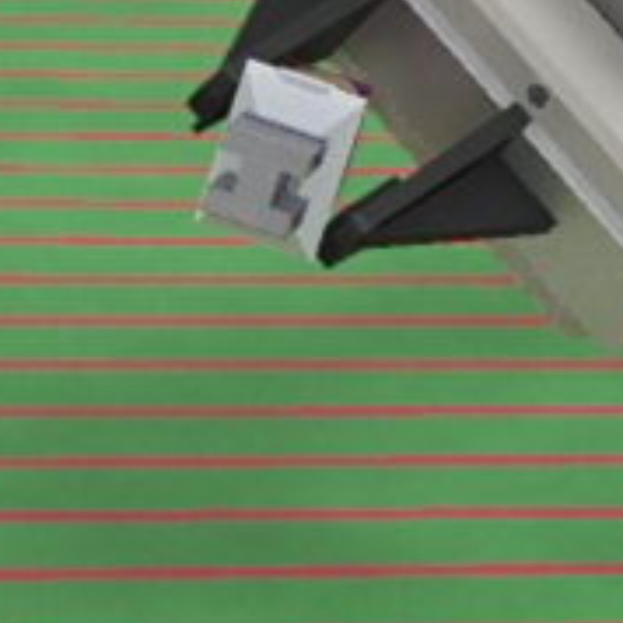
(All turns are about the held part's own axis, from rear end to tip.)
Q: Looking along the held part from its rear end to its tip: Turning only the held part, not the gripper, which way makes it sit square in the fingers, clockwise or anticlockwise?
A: Anticlockwise

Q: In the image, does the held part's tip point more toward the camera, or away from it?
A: Toward

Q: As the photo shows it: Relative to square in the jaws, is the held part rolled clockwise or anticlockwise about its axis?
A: Anticlockwise
